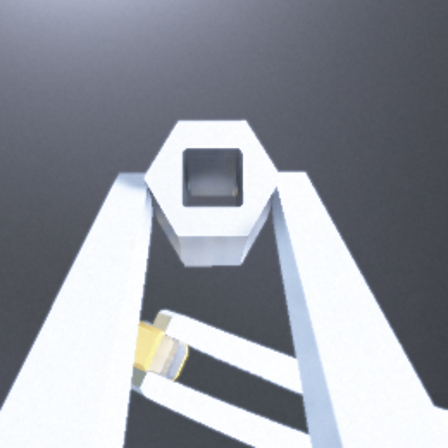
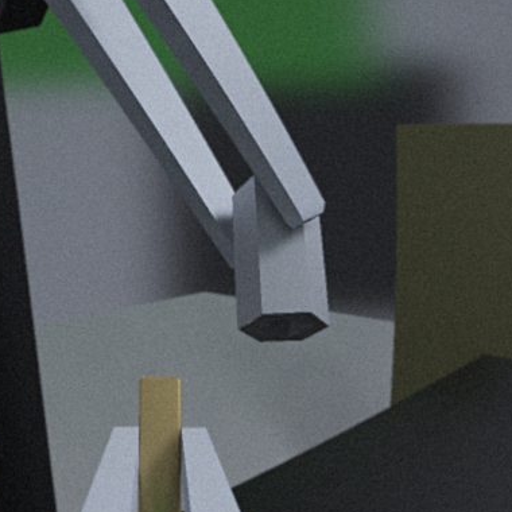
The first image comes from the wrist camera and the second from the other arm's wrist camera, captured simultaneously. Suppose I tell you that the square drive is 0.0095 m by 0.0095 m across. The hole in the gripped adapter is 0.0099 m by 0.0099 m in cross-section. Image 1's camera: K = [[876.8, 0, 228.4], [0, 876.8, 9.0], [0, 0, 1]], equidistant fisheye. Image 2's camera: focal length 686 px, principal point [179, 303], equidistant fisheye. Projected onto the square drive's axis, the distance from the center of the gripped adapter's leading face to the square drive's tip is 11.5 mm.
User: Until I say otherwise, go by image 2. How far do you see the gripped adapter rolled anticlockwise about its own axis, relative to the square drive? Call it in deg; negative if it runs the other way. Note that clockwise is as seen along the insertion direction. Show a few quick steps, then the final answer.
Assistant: Across its leading end, its midline runs from [249, 322] to [316, 334]
Matched to the square drive, that would run from [243, 328] to [322, 328]
So it's rolled about 24° anticlockwise
Answer: 24

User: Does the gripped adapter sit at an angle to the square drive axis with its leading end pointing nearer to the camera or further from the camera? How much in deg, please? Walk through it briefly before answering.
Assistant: Leading end at [283, 328]
30 mm back along its center line: [276, 218]
If it were straight, that would be at [276, 218]
The difference has a component of 0.0 px nearer to the camera
At about 1.94 px/mm, that's 0.0 / 1.94 = 0.0 mm
Its rear end leans asin(0.0 / 30) = 0° that way
Answer: 0°

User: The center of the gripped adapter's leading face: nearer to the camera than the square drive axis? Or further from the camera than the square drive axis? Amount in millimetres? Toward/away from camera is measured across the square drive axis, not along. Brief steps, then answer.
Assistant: Leading end at [283, 328], square drive at [160, 380]
Gap along the axis ≈ 11.5 mm
Pushed straight on, it lands at [286, 375]
Its miss has a component of 2.5 px nearer to the camera
Scale that way ≈ 1.19 px/mm
Offset = 2.5 / 1.19 = 2.1 mm
Answer: nearer, 2.1 mm

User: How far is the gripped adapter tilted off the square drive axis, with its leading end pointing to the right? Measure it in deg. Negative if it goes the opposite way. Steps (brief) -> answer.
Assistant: Leading end at [283, 328]
30 mm back along its center line: [276, 218]
If it were straight, that would be at [276, 218]
The difference has a component of 0.0 px to the left
At about 3.89 px/mm, that's 0.0 / 3.89 = 0.0 mm
Its rear end leans asin(0.0 / 30) = 0° that way
Answer: 0

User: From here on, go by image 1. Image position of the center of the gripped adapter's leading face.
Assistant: [212, 219]

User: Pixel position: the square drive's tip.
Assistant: [134, 342]

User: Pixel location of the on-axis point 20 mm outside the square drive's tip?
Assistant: [125, 338]

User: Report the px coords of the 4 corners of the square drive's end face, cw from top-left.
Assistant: [125, 318], [159, 333], [144, 367], [109, 351]

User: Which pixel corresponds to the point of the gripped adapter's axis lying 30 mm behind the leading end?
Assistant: [212, 187]

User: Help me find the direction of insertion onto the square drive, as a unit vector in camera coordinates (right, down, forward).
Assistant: [-0.02, 0.41, 0.91]

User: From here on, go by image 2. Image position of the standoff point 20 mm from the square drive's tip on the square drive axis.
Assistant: [160, 302]

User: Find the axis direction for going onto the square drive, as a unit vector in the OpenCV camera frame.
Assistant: [0.00, 0.92, -0.38]

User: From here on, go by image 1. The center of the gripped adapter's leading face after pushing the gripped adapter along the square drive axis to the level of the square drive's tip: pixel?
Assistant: [211, 228]

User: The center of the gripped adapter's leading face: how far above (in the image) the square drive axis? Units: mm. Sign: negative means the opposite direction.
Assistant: 24.9

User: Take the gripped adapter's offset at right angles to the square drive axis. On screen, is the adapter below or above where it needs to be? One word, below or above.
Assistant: above

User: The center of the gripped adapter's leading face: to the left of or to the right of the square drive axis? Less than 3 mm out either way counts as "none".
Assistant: right

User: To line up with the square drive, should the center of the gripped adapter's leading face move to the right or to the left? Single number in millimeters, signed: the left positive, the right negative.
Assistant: 16.1
